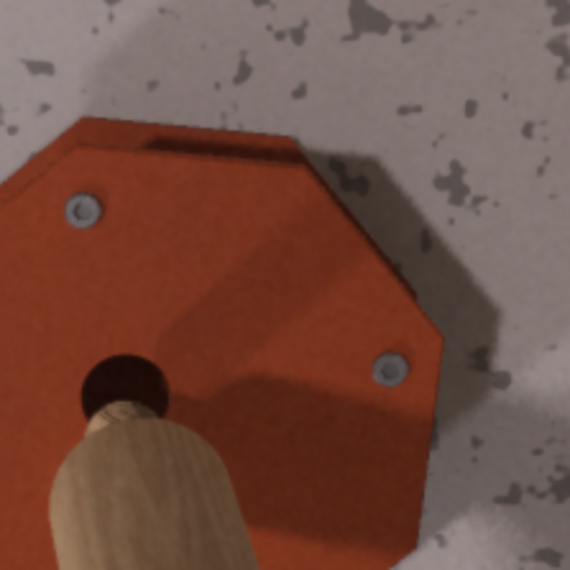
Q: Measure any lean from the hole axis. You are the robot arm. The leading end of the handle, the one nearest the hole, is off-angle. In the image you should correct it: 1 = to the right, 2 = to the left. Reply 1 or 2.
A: 1

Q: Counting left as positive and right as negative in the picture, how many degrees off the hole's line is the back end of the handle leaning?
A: -5°

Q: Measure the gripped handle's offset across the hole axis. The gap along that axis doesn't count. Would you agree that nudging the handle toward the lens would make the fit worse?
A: No
